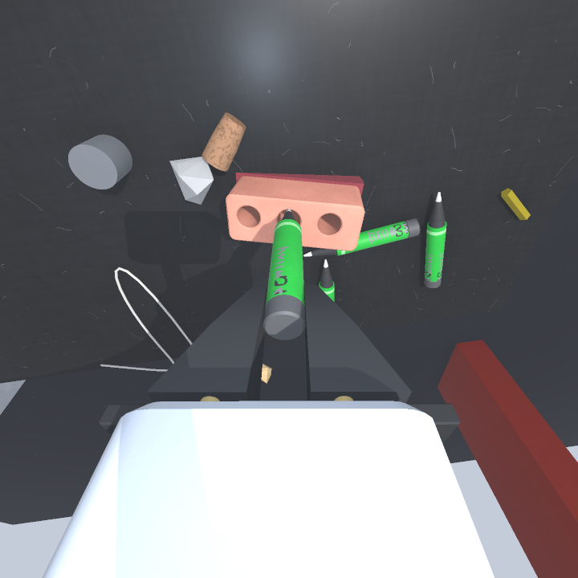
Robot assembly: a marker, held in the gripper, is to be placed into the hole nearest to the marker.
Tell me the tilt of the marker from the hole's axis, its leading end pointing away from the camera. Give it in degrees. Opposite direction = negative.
+1

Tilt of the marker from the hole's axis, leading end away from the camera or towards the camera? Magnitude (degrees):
away, 1 deg

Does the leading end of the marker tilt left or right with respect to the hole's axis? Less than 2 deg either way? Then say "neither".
left

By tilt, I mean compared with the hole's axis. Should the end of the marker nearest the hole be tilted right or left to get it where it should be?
right

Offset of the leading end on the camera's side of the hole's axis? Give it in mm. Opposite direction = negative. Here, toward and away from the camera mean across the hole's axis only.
+10.7

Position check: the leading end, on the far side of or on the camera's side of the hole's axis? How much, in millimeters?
camera's side, 10.7 mm
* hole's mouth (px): (288, 221)
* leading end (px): (288, 209)
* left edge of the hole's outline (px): (277, 218)
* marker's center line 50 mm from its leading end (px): (287, 243)
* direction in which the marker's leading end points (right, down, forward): [0.00, -0.63, 0.77]
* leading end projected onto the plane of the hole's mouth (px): (289, 208)
